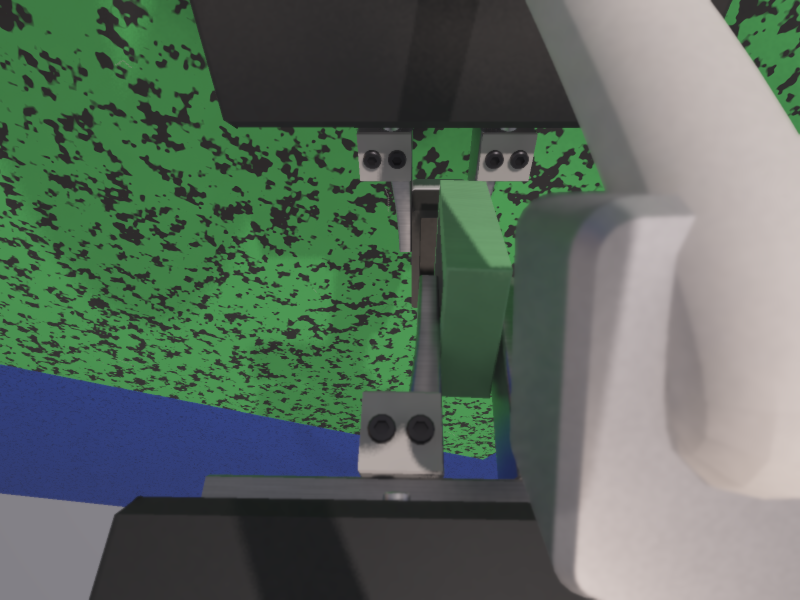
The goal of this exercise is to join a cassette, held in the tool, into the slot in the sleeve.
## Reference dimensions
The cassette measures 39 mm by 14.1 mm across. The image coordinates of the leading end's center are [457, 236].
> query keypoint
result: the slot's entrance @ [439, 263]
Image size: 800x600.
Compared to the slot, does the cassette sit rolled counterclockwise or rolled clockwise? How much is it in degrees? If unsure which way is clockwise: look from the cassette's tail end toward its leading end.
1° clockwise
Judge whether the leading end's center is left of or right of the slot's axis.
Right
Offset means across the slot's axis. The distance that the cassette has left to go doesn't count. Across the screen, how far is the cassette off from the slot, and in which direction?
7.5 mm to the right
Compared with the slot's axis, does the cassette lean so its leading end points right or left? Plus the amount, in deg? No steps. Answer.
1° right
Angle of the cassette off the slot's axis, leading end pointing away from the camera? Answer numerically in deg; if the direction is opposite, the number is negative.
6
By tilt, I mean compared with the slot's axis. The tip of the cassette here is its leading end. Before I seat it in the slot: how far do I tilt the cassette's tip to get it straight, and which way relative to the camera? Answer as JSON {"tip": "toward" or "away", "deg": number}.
{"tip": "toward", "deg": 6}
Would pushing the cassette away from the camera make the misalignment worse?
No
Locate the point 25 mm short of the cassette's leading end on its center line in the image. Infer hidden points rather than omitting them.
[462, 275]
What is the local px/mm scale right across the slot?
2.6
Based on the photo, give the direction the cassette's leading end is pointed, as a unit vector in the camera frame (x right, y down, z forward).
[0.04, -0.56, 0.82]
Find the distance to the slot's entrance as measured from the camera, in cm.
17.6 cm
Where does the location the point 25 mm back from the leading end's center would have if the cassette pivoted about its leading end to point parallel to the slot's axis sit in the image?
[464, 283]
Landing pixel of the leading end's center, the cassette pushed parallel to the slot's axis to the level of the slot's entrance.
[454, 217]
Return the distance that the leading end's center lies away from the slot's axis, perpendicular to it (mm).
20.7
